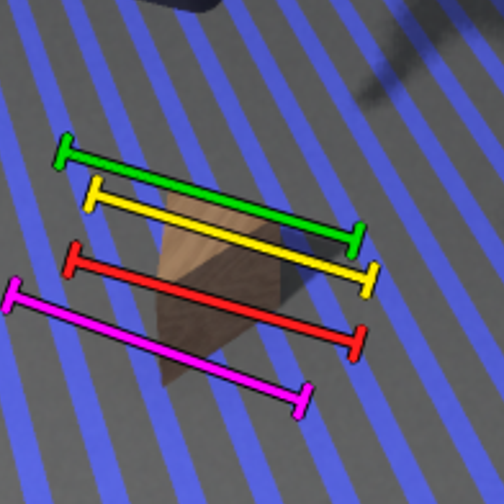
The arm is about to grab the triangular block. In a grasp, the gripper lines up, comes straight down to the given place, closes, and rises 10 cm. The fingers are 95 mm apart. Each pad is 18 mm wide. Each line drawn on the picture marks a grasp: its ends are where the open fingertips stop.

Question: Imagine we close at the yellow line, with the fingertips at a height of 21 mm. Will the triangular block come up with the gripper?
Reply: Yes
